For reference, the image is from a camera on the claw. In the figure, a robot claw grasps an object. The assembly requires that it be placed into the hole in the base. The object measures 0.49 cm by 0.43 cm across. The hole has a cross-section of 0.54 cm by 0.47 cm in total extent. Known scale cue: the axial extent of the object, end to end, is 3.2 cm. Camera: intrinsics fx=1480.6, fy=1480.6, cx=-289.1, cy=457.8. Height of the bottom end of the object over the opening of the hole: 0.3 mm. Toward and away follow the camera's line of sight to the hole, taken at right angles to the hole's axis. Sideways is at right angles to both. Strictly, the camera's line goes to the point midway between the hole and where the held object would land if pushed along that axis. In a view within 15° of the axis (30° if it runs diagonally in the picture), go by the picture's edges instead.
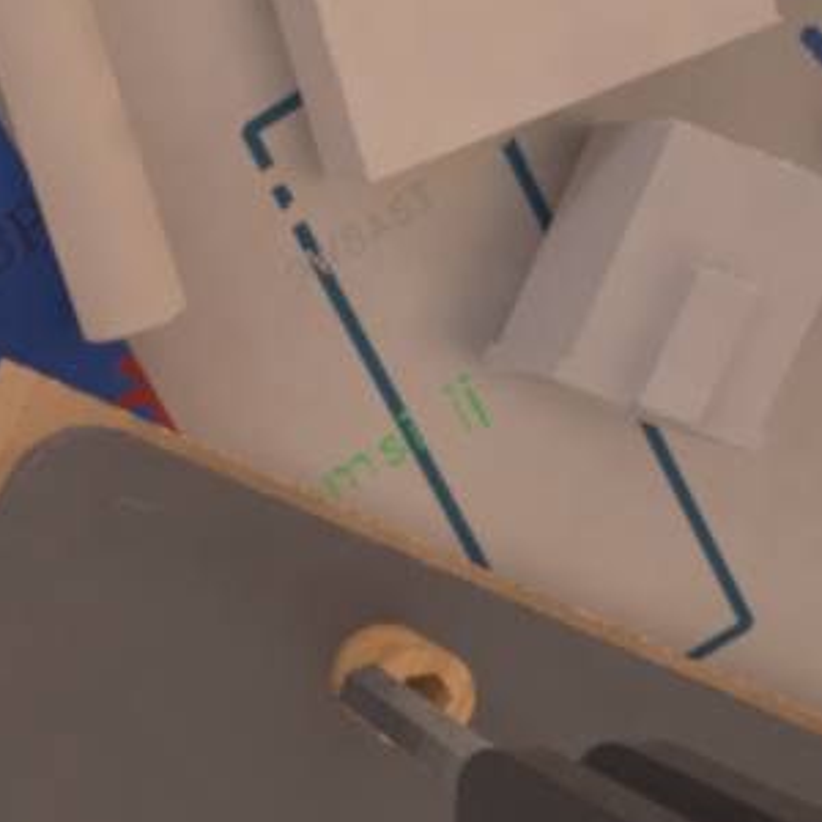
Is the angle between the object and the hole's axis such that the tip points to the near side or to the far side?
Near side
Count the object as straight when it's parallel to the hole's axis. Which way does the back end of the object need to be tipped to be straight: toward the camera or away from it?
The back end needs to be tipped toward the camera.
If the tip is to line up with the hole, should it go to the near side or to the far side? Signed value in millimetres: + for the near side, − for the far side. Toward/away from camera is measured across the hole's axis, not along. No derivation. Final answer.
-5.3
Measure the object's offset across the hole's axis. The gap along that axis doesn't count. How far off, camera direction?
5.3 mm too close to the camera.
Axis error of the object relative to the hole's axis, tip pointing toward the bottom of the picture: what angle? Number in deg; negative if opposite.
-1
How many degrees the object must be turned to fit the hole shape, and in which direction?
12° clockwise
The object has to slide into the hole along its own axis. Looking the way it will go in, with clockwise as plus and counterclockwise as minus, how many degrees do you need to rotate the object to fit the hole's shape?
+12°
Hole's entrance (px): [422, 700]
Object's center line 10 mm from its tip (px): [431, 738]
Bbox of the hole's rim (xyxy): [393, 673, 451, 727]
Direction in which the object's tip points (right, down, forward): [-0.11, -0.24, 0.96]
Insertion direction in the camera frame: [-0.06, -0.19, 0.98]
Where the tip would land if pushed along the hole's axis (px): [360, 686]
